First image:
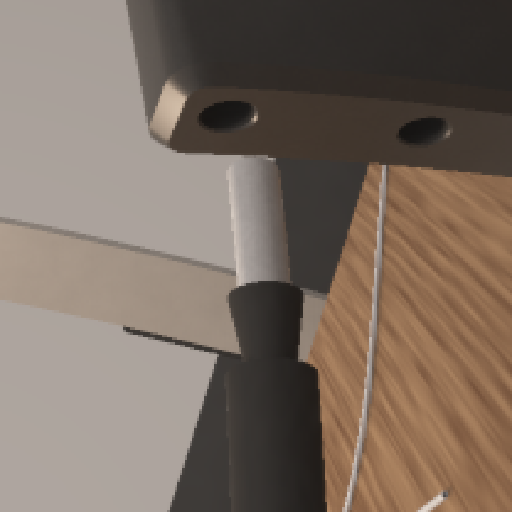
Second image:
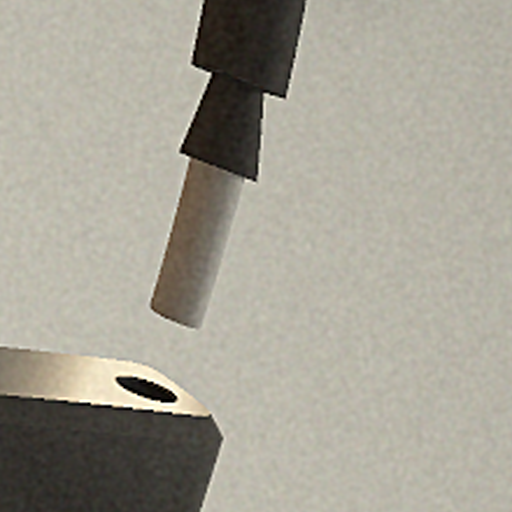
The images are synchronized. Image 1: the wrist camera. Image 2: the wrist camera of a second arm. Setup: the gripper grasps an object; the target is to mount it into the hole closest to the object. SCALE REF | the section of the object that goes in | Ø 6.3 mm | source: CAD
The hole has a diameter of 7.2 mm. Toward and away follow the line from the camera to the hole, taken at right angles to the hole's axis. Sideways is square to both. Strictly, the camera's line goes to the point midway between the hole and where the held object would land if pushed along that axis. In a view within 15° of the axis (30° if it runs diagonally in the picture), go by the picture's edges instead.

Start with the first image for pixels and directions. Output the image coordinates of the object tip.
(253, 169)
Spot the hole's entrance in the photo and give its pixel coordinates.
(228, 117)
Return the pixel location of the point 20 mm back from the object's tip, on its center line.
(267, 316)
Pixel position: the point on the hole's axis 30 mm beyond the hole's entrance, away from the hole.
(265, 330)
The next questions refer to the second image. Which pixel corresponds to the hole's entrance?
(146, 388)
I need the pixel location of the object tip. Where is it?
(175, 317)
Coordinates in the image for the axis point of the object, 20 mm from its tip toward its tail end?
(223, 144)
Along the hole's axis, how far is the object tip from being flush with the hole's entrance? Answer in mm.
9.7 mm
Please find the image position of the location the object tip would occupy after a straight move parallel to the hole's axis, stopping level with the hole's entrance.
(155, 398)
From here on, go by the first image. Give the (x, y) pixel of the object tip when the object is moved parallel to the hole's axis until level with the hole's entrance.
(240, 104)
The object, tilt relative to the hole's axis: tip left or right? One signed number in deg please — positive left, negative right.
-4
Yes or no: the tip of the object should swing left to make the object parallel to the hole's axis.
yes
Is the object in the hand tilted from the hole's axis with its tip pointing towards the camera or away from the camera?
away
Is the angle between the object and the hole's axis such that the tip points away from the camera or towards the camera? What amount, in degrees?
3° away
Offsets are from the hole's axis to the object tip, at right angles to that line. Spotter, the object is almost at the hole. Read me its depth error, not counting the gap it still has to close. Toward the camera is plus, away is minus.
+2.6 mm
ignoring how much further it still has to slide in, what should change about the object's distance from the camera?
make it farther
